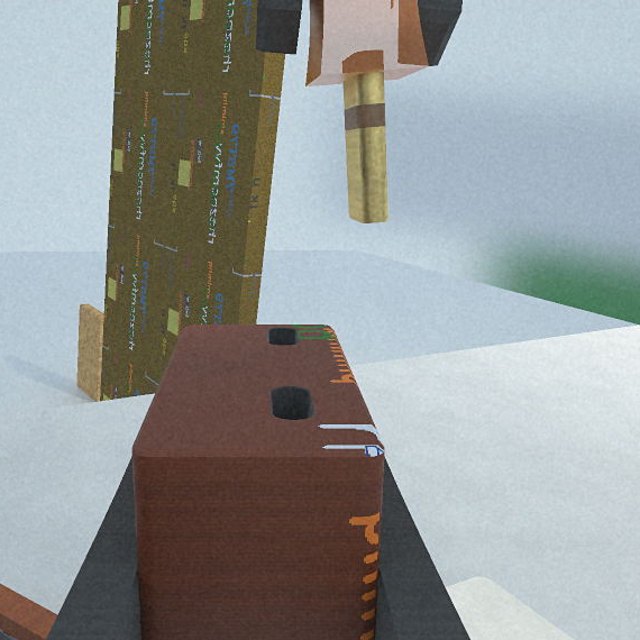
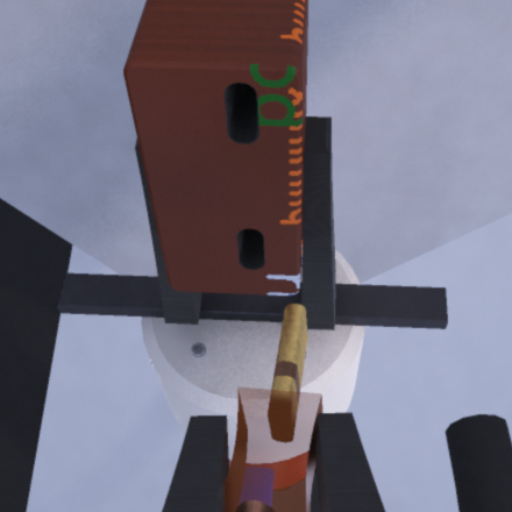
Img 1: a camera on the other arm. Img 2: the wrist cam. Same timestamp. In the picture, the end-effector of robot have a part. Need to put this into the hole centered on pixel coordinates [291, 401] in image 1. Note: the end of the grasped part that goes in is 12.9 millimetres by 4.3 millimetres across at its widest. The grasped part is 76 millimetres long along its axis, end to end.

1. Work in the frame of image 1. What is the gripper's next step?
Swing the part's back end 4.5° right, pivoting on its tip. Roll it 3.6° clockwise, as seen from its back end. Shift the part 11 mm left and 11 mm closer to the camera. Then push it straight in.

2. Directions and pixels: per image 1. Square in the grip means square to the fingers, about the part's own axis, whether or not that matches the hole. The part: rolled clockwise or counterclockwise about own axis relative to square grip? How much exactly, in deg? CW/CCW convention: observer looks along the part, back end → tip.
Counterclockwise, 4.5°

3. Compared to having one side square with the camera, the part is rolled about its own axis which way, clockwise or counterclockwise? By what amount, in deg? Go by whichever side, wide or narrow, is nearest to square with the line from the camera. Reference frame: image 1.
Counterclockwise, 12.2°
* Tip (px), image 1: [367, 219]
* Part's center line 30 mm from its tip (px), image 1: [360, 17]
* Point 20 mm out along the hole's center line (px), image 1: [293, 277]
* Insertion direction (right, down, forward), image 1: [0.00, 0.97, 0.26]
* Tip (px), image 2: [296, 321]
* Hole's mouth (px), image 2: [251, 249]
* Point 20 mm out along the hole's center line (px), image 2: [243, 315]
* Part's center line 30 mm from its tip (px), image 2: [276, 453]
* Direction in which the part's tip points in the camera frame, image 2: [0.13, -0.78, 0.61]
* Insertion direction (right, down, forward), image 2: [0.05, -0.79, 0.62]
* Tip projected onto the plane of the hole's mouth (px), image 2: [302, 225]
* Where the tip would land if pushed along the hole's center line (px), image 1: [361, 382]
